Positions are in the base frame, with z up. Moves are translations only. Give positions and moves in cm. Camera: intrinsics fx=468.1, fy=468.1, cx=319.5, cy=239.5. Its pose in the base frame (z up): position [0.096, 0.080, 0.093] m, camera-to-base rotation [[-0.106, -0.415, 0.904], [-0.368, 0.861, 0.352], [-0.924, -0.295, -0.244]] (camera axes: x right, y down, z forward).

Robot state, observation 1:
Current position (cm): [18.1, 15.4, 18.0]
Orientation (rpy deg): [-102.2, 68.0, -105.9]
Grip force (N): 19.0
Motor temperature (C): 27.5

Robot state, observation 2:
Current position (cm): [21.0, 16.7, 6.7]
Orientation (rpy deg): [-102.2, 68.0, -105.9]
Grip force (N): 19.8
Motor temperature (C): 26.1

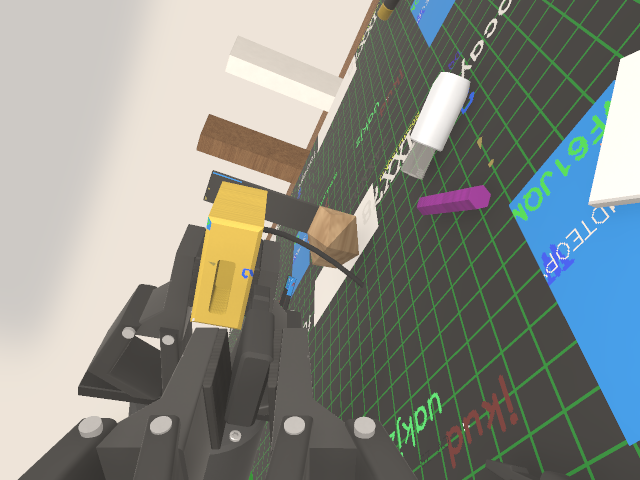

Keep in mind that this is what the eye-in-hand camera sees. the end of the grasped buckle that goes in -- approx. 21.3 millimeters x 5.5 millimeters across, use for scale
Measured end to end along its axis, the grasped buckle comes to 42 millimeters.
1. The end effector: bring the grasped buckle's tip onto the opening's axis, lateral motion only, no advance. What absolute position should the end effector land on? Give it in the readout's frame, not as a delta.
[21.0, 16.7, 8.0]
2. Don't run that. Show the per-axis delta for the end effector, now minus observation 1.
[2.9, 1.3, -11.3]
